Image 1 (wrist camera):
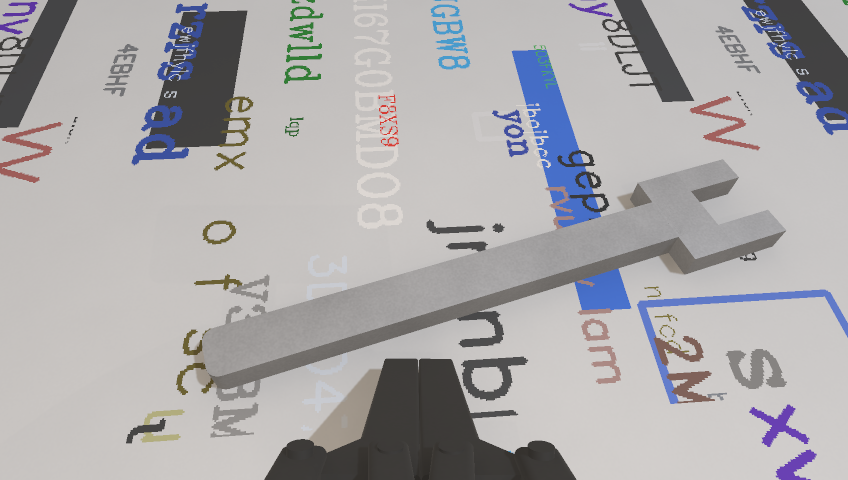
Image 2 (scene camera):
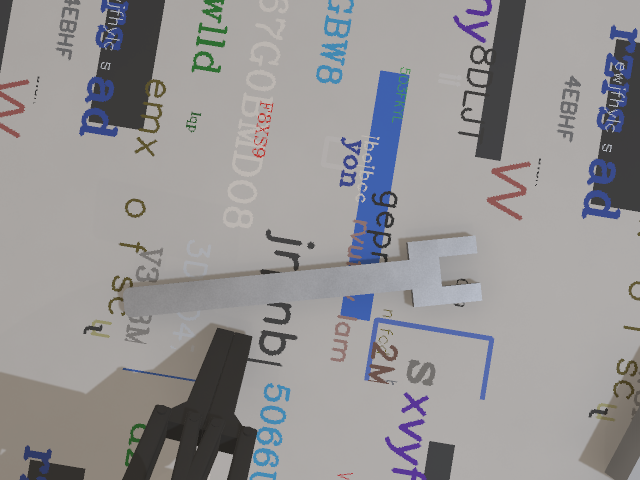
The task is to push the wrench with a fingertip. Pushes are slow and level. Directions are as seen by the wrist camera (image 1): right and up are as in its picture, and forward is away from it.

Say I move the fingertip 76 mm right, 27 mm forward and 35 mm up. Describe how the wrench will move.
It slides along with almost no turn.
